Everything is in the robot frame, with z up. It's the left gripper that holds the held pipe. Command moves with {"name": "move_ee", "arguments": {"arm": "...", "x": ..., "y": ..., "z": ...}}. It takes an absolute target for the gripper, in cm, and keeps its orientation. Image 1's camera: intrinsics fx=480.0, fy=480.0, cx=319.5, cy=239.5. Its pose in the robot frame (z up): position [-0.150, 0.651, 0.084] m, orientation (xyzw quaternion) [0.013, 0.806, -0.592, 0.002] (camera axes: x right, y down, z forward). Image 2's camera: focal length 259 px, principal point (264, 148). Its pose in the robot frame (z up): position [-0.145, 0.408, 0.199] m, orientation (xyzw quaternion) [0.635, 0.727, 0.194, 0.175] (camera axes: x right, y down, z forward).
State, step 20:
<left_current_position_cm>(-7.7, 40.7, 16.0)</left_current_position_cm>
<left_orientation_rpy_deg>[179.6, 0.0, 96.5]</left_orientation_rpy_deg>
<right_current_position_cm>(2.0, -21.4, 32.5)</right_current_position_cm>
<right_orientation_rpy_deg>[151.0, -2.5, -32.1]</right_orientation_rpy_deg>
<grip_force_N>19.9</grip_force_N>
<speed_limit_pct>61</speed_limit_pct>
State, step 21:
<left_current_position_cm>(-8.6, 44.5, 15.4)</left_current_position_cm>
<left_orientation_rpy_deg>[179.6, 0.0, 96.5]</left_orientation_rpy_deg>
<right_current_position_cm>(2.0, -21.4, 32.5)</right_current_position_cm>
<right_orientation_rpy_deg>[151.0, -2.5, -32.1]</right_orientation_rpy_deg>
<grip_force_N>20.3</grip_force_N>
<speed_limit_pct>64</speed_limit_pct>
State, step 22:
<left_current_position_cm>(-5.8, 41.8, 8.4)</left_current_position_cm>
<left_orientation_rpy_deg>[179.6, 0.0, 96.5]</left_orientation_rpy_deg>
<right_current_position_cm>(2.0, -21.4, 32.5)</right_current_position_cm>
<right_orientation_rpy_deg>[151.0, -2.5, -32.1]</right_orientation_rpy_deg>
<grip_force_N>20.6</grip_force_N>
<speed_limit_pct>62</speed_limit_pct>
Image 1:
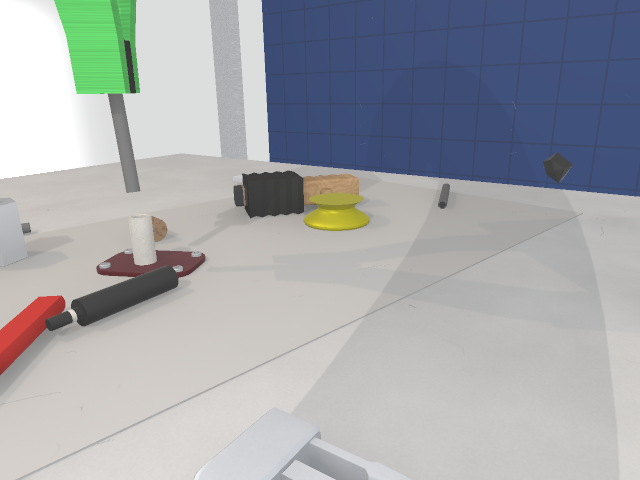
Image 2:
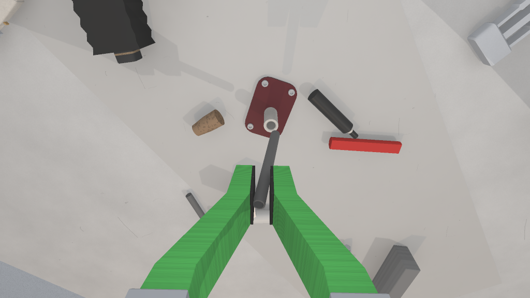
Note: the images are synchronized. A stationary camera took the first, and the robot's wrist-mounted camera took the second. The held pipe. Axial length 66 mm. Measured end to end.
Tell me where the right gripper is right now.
(2.0, -21.4, 32.5)
